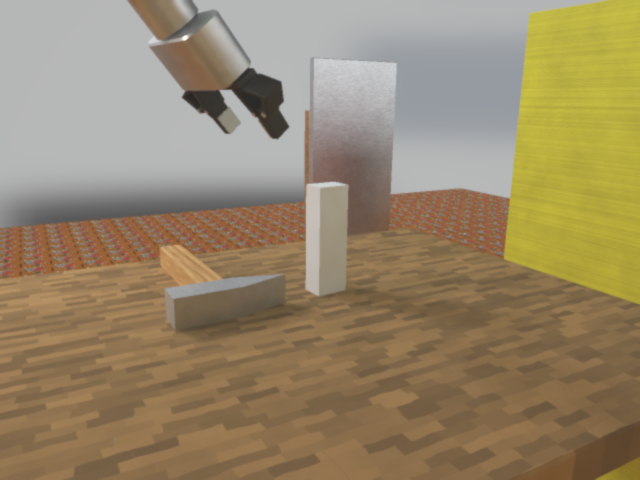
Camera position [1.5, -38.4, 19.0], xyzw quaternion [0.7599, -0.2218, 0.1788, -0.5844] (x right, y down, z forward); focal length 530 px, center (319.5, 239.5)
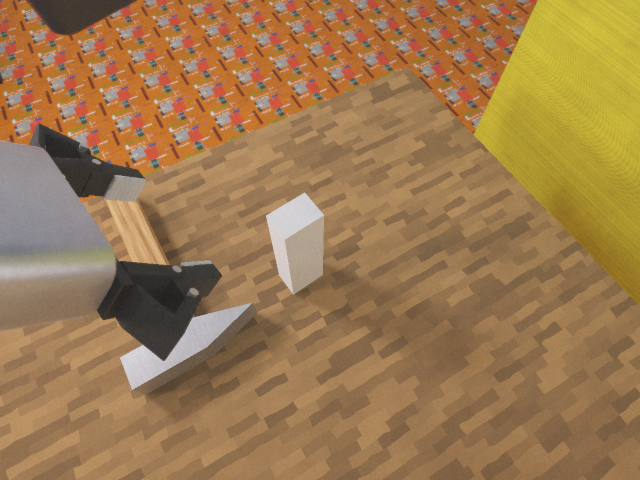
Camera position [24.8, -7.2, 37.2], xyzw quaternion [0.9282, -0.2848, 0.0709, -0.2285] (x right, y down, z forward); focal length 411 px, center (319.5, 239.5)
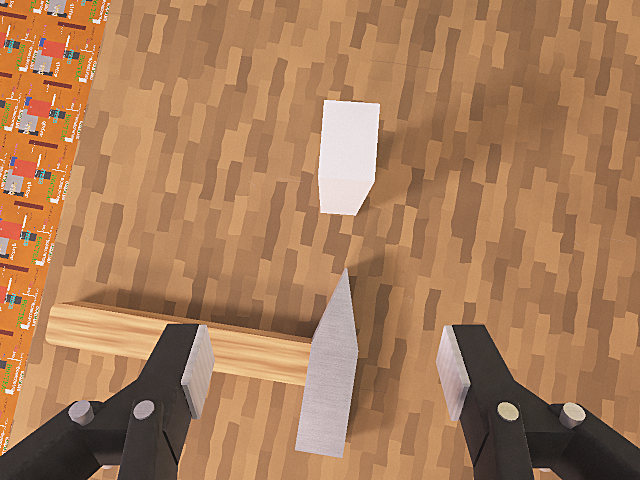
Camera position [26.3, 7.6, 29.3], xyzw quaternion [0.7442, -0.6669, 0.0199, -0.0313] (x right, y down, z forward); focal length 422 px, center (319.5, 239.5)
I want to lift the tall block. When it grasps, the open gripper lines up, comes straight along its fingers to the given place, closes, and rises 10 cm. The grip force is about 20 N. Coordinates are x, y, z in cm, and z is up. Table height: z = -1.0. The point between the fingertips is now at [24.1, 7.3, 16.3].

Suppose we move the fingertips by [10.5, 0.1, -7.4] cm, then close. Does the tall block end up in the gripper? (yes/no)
yes

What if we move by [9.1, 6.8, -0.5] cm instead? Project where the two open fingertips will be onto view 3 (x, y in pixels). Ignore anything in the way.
[49, 44] and [255, 42]

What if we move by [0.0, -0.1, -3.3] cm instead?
[238, 328] and [419, 328]

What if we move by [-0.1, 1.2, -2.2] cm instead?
[194, 329] and [388, 330]

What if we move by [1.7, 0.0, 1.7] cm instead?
[204, 289] and [463, 289]
